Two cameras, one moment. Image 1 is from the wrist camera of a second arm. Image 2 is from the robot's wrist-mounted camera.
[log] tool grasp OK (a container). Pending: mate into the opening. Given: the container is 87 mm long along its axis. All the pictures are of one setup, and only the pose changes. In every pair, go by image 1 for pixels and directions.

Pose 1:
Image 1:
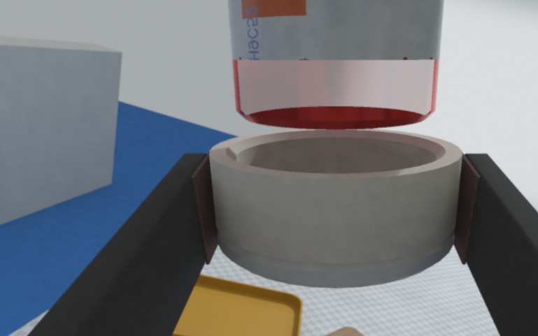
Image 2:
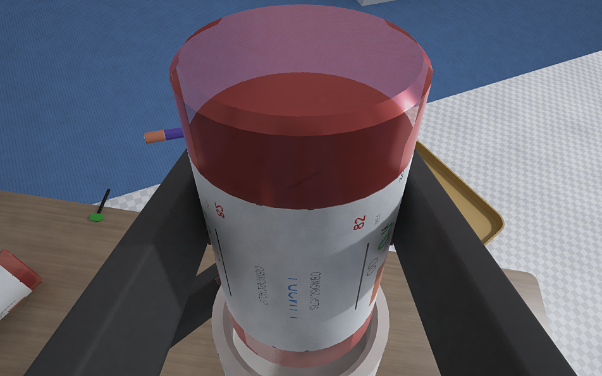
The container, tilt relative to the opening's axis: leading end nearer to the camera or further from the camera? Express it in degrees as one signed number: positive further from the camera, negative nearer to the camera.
0

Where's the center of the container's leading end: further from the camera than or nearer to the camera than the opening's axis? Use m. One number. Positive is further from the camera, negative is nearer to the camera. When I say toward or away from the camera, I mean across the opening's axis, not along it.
0.0000

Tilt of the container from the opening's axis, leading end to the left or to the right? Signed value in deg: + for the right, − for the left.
0

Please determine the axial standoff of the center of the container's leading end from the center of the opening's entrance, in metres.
0.0077 m

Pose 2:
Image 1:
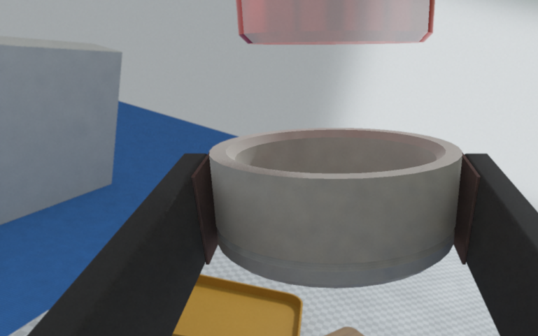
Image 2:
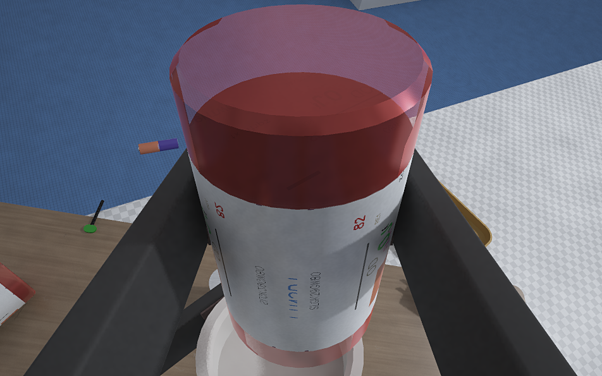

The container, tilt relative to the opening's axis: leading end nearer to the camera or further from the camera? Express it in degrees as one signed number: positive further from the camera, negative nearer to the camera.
1

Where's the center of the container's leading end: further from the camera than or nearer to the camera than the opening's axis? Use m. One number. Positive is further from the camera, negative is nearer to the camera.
0.0090

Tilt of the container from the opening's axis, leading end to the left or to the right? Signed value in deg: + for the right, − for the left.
0

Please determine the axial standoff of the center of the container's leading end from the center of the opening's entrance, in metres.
0.0246 m

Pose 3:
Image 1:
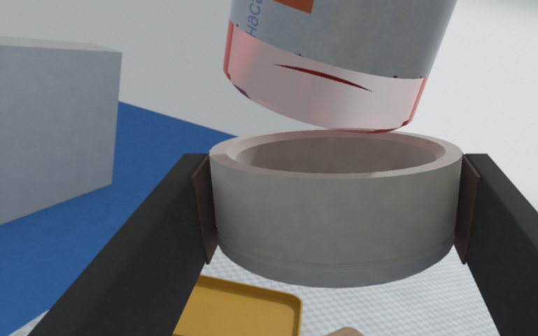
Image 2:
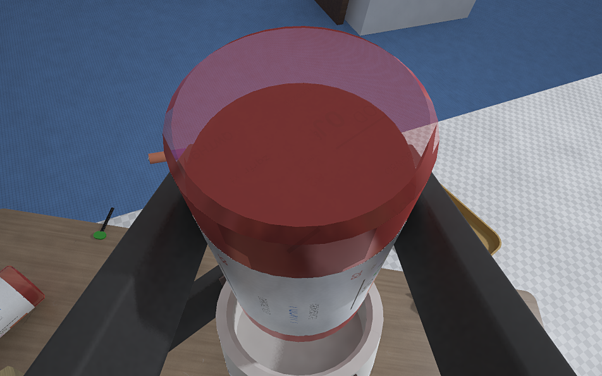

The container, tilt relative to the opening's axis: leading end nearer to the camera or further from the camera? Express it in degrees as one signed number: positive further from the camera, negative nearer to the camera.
12

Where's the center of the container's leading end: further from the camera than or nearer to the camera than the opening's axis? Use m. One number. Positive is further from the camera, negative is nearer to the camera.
0.0036

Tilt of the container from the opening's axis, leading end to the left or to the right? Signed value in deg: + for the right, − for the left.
-15

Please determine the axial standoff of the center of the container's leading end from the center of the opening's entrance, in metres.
0.0124 m

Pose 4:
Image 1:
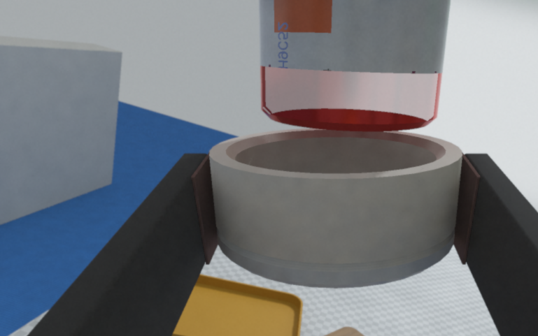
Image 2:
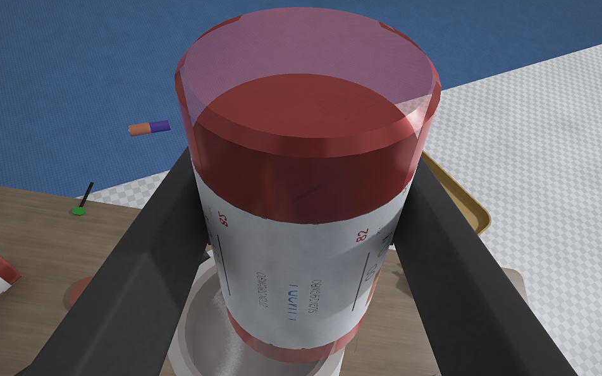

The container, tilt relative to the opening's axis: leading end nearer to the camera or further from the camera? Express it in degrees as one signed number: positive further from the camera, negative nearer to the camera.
0

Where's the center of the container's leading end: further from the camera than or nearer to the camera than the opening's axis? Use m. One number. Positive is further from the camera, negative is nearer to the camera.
0.0137

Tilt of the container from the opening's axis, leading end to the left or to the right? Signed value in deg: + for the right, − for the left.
-2

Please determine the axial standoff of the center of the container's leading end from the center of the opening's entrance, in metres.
0.0053 m
